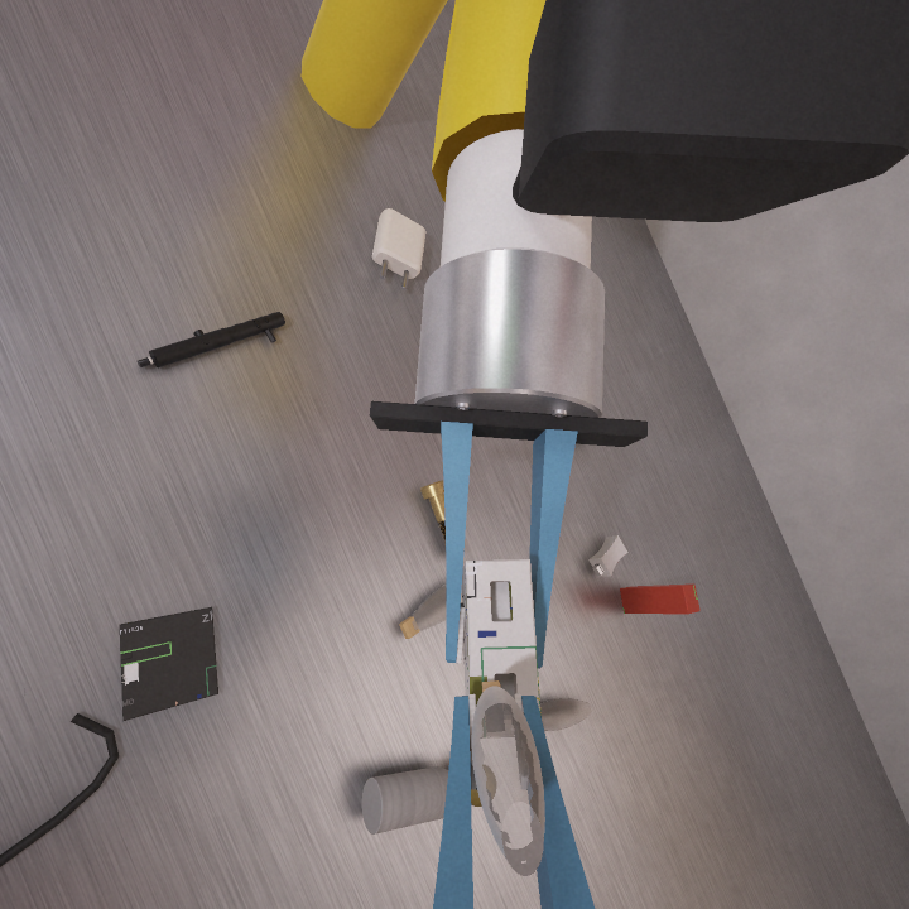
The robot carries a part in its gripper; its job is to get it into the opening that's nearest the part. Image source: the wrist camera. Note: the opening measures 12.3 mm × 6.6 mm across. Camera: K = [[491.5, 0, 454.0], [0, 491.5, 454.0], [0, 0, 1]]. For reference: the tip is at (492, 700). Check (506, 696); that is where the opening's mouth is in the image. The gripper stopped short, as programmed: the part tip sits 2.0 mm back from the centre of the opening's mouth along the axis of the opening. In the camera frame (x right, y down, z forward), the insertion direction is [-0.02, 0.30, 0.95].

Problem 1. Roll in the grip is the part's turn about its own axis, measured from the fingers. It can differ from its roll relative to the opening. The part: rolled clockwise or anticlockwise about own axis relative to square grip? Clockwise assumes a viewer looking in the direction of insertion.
anticlockwise
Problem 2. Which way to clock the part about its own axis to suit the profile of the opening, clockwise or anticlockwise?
clockwise
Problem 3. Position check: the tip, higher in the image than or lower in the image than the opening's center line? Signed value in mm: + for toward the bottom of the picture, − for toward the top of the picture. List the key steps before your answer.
Tip at (492, 700), opening at (506, 696)
Gap along the axis ≈ 2.0 mm
Pushed straight in, it lands at (491, 699)
Its miss has a component of 3.7 px toward the bottom of the picture
Scale that way ≈ 3.75 px/mm
Offset = 3.7 / 3.75 = 1.0 mm
=> 1.0
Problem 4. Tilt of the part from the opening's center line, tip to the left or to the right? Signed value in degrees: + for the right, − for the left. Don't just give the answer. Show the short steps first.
Tip at (492, 700)
50 mm back along its center line: (507, 770)
If it were straight, that would be at (515, 745)
The difference has a component of 8.3 px to the left
At about 5.2 px/mm, that's 8.3 / 5.2 = 1.6 mm
Its rear end leans asin(1.6 / 50) = 2° that way, so its tip points to the right
=> 2
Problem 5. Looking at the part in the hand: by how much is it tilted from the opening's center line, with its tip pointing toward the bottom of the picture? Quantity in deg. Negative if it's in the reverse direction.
-5
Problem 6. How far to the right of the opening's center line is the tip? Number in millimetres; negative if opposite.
-4.4
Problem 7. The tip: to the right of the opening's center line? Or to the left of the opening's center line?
left
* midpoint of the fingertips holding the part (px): (494, 706)
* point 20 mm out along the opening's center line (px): (515, 708)
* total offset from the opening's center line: 4.5 mm
